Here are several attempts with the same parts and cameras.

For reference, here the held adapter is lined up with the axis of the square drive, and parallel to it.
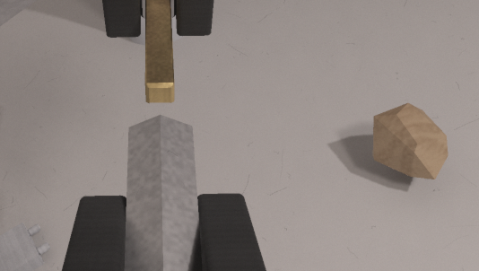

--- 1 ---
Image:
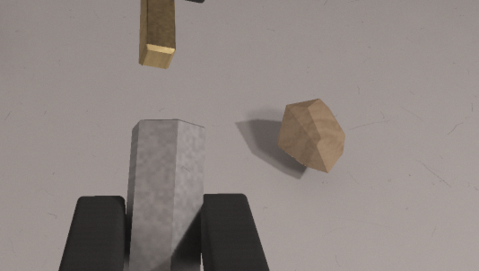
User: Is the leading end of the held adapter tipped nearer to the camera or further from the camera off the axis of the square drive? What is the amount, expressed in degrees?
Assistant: 21° nearer
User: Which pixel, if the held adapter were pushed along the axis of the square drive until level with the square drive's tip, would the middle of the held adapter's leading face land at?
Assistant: (167, 69)
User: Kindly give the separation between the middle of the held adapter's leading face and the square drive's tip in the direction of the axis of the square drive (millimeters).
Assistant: 15

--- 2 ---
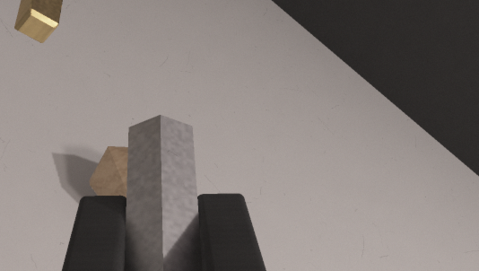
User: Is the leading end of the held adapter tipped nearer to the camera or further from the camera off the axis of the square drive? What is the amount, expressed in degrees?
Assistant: 0°
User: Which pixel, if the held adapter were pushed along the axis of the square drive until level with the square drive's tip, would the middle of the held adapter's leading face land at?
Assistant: (160, 100)
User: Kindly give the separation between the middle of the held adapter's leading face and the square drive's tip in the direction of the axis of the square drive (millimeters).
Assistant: 10

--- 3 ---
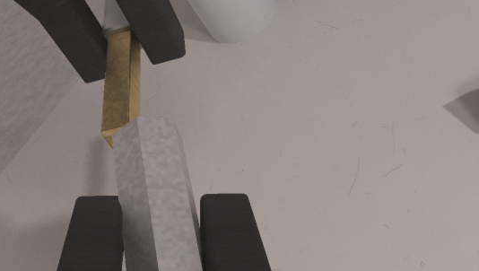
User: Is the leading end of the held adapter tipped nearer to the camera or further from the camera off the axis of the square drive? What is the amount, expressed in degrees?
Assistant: 4° nearer
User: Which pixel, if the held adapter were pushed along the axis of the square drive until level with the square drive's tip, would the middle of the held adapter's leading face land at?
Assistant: (147, 130)
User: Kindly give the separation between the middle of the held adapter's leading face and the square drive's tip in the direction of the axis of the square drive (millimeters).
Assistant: 1

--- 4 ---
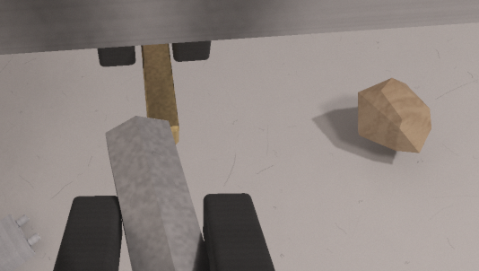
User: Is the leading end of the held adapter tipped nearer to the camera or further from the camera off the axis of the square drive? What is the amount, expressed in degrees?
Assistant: 0°
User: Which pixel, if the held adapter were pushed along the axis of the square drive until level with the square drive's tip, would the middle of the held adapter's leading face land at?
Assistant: (137, 132)
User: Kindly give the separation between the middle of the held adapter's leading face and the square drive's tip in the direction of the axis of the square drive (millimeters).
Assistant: 1

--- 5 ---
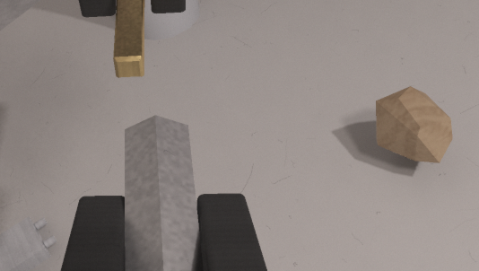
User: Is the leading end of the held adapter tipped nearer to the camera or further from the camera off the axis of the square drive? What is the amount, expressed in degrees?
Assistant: 1° further
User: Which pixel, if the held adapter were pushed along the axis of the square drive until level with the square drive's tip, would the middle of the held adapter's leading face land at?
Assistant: (156, 80)
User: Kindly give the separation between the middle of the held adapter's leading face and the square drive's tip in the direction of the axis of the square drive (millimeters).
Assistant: 16

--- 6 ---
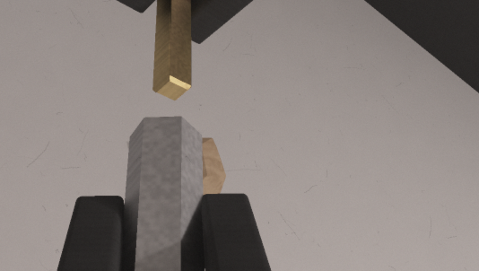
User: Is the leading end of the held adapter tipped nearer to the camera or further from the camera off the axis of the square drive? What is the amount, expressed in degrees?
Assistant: 0°
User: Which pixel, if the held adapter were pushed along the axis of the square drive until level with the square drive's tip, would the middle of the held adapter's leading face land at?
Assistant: (166, 89)
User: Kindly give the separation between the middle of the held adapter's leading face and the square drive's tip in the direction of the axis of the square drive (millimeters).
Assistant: 12
